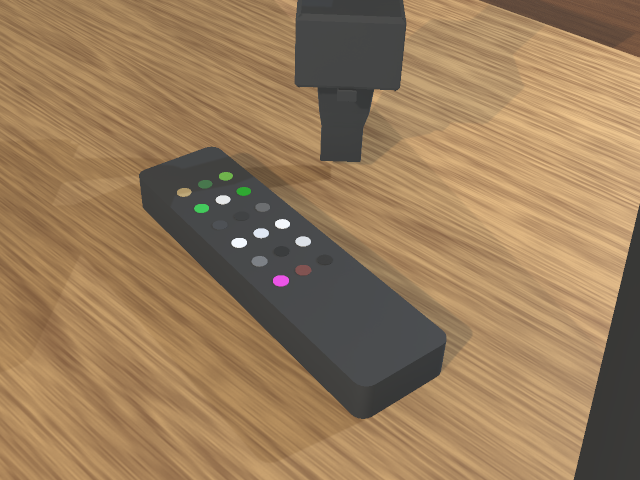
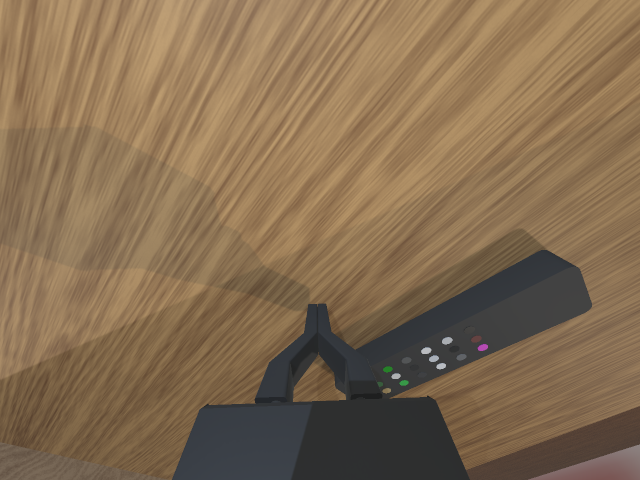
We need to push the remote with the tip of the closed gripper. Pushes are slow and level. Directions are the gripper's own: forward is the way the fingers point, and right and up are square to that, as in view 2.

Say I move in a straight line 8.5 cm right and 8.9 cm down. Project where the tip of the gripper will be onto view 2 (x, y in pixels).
(417, 385)

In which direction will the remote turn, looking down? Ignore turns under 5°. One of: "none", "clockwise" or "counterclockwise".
counterclockwise

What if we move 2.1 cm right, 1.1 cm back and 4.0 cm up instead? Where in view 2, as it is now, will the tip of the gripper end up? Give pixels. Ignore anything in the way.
(352, 277)

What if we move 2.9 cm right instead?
(360, 314)
